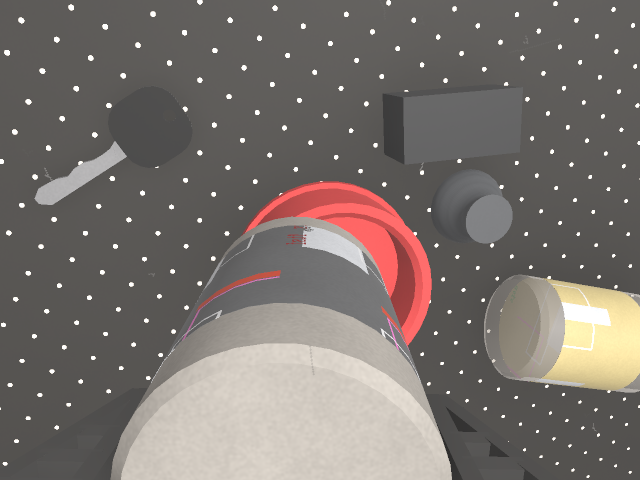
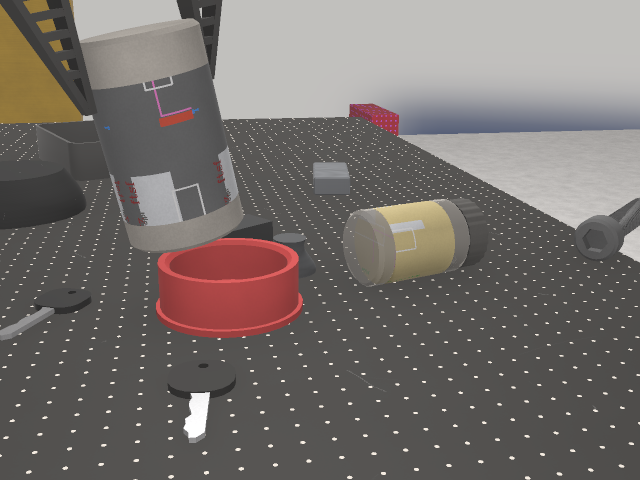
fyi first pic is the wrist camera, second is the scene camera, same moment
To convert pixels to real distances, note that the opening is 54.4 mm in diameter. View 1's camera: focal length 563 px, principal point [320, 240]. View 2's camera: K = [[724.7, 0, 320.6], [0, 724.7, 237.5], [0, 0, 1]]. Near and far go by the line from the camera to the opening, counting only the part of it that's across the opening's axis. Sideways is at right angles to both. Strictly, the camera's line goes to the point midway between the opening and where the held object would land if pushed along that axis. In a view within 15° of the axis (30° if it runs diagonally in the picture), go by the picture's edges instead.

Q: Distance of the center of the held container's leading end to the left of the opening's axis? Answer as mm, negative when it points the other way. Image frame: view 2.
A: 17.8
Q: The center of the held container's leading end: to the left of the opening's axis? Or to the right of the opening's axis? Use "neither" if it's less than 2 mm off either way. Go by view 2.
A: Left
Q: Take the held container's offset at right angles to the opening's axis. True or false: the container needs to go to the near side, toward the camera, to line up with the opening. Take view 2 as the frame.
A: False
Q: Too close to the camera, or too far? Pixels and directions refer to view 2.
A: Too close.
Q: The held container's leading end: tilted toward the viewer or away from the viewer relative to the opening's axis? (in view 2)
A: Away
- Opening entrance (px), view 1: [340, 297]
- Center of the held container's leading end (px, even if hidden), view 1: [298, 299]
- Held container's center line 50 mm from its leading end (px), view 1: [291, 381]
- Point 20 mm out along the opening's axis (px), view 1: [355, 323]
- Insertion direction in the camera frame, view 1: [-0.20, -0.30, 0.93]
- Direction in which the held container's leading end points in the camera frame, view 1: [-0.01, -0.25, 0.97]
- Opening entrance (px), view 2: [228, 258]
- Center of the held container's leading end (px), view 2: [188, 230]
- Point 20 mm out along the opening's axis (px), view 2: [227, 216]
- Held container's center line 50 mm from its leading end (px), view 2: [159, 122]
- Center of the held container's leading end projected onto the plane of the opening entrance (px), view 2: [189, 262]
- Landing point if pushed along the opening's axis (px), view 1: [290, 281]
